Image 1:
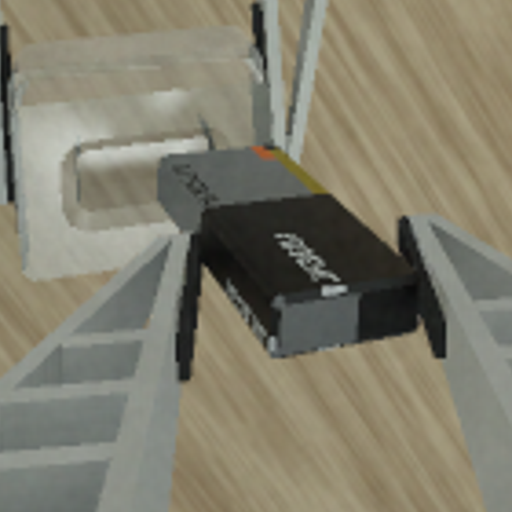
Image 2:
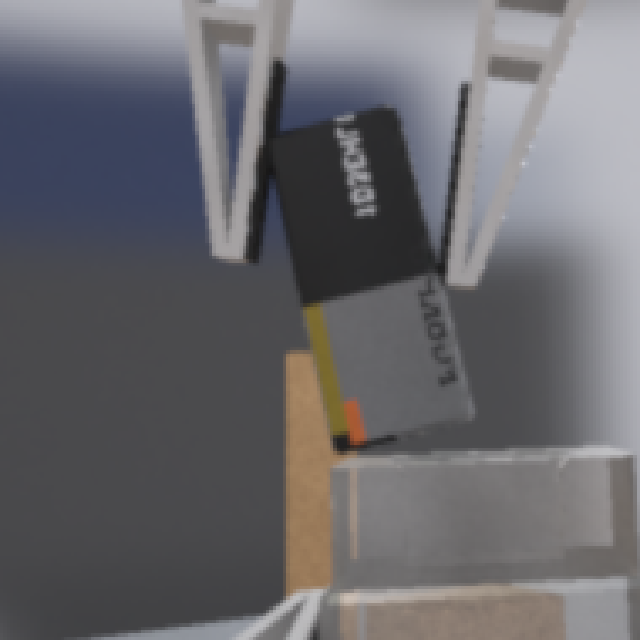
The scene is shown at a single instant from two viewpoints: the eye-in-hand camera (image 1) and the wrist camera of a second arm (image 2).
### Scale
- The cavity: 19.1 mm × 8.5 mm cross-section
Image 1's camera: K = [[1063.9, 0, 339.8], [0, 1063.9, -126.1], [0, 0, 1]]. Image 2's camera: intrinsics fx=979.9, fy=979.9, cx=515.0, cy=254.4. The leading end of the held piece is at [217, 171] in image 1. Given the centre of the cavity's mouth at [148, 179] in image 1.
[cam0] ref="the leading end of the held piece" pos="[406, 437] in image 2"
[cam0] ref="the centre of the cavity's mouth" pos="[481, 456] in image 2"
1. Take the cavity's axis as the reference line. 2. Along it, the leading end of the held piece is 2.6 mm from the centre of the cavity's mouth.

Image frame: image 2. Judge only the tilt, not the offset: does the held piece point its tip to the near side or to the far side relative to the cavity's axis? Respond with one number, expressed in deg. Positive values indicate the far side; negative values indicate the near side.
-3
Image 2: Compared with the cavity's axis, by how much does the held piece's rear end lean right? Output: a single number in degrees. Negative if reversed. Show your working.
Tip at [406, 437]
30 mm back along its center line: [352, 206]
If it were straight, that would be at [400, 197]
The difference has a component of 49.1 px left
At about 7.93 px/mm, that's 49.1 / 7.93 = 6.2 mm
Its rear end leans asin(6.2 / 30) = 12° that way, so its tip points right
Answer: -12
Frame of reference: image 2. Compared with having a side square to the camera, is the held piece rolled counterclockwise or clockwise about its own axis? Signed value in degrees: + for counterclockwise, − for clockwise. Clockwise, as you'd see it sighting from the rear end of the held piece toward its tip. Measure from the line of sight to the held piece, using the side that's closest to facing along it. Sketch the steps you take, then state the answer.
Across its tip, its midline runs from [344, 454] to [468, 421]
Square to the camera, that would run from [342, 454] to [468, 421]
So it's rolled about 9° clockwise
Answer: -9
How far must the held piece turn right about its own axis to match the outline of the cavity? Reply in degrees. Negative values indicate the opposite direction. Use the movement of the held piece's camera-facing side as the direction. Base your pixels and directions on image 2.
6
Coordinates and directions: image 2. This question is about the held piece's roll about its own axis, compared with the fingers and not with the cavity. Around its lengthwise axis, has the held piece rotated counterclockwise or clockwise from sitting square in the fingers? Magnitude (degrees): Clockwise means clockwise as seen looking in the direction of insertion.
Clockwise, 7 degrees
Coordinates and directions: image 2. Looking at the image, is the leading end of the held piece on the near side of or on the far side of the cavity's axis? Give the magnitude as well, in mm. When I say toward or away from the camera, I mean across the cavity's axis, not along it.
Near side, 0.7 mm
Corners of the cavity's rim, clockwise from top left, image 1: [74, 157], [217, 140], [220, 200], [78, 219]
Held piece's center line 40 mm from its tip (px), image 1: [347, 313]
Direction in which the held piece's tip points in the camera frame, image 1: [-0.43, -0.11, 0.90]
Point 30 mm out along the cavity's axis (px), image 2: [473, 217]
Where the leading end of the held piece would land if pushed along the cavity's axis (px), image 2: [406, 460]
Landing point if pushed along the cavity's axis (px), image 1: [215, 164]
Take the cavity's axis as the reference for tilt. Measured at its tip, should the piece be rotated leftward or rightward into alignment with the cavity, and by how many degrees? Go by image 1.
Rightward, 11°
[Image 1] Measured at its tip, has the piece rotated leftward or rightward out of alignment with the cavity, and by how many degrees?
Leftward, 11°
